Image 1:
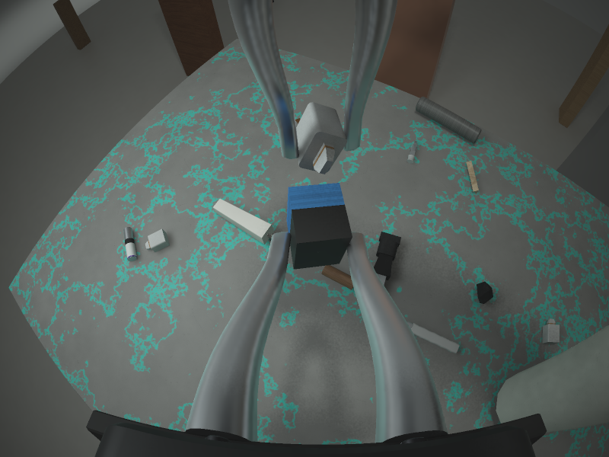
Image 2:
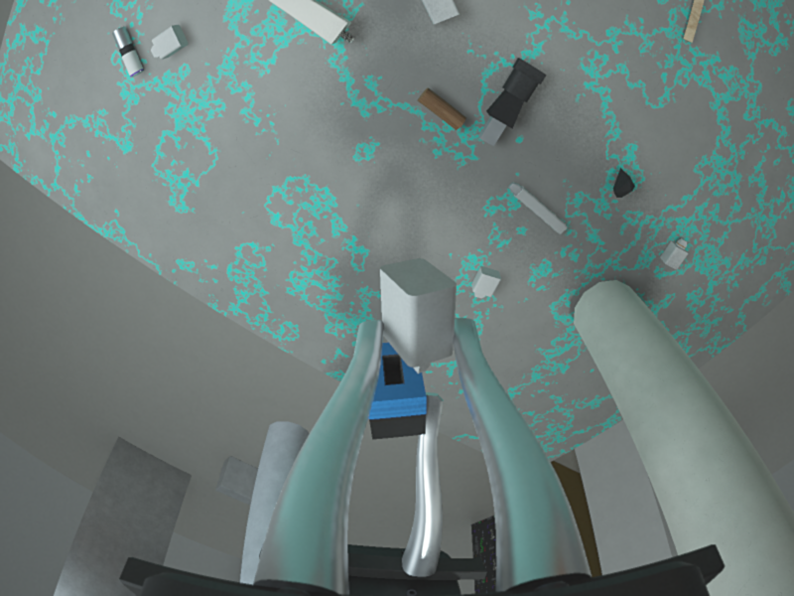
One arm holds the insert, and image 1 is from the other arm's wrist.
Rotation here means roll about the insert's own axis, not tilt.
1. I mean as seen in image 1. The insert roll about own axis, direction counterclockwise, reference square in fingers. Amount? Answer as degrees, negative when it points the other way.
-26.7
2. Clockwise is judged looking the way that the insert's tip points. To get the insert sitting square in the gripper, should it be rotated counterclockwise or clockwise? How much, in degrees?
Clockwise, 26.7°
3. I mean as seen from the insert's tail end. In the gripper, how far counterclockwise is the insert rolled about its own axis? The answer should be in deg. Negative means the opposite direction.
26.7
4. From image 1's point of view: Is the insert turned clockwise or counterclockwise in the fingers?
Clockwise
